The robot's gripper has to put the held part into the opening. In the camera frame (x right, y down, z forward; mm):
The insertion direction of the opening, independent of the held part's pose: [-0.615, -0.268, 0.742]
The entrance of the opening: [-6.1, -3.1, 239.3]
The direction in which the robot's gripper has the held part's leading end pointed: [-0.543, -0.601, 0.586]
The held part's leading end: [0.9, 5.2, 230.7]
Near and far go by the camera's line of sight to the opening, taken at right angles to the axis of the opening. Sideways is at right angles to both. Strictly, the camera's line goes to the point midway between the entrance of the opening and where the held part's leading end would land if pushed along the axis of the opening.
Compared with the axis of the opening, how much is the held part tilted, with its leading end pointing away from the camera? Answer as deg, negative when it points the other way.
-10
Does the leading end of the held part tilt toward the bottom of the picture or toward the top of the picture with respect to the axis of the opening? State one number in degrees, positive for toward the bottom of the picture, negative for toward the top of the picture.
-19
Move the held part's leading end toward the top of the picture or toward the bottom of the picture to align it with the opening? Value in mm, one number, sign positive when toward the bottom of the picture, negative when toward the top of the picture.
-4.8
